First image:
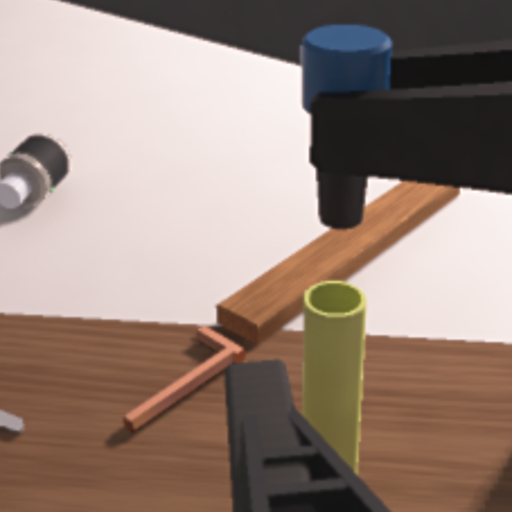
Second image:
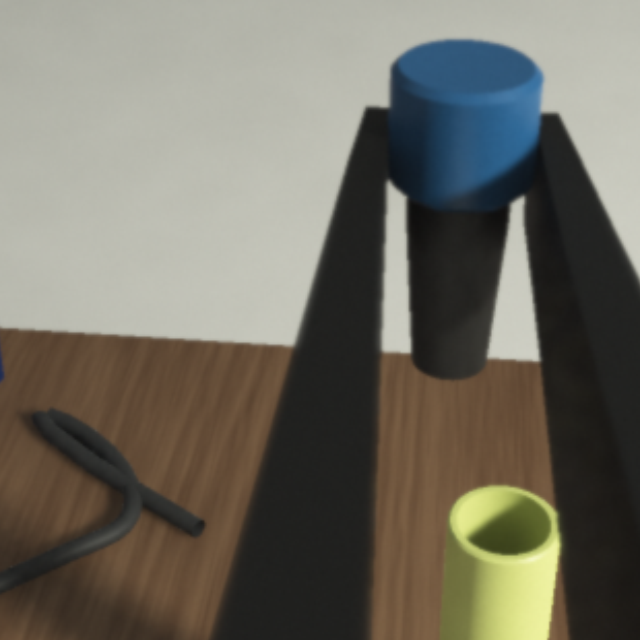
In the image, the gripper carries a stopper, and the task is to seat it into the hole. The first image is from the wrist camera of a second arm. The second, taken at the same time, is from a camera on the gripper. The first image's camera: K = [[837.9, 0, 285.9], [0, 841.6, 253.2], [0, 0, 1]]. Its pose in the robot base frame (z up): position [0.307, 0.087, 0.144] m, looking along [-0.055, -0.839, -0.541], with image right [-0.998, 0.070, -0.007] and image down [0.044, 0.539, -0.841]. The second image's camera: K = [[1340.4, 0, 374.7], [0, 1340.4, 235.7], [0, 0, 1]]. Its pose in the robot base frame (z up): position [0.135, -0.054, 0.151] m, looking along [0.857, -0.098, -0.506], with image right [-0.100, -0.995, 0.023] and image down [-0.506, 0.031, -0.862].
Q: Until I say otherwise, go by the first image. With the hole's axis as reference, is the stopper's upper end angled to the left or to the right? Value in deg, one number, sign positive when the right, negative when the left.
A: 0
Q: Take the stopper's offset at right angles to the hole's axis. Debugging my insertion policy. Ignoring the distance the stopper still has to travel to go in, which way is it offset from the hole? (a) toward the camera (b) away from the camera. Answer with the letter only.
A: a
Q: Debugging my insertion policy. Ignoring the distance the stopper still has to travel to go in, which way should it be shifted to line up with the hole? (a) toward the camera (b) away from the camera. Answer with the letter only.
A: b
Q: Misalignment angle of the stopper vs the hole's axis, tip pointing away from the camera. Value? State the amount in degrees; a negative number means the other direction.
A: 0
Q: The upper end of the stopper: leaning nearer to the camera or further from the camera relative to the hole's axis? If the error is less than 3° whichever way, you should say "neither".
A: neither
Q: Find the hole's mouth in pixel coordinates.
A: [334, 298]
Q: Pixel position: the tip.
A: [340, 218]
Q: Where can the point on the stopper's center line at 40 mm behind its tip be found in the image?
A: [346, 51]
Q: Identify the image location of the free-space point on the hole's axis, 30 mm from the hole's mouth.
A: [337, 197]
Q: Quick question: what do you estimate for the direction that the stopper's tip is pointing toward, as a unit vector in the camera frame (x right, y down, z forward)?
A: [0.01, 0.84, 0.54]
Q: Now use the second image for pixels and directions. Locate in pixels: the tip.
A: [448, 357]
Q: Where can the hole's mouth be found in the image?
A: [504, 521]
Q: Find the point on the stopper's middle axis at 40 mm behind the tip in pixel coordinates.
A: [465, 89]
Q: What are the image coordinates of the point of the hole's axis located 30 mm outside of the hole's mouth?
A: [519, 356]
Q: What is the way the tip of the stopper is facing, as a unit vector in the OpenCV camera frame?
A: [-0.02, 0.86, 0.51]
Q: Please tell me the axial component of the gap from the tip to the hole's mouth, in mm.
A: 30.0 mm
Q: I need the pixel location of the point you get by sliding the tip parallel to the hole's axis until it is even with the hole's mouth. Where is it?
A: [438, 523]
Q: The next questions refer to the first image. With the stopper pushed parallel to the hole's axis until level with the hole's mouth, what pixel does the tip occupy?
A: [337, 320]
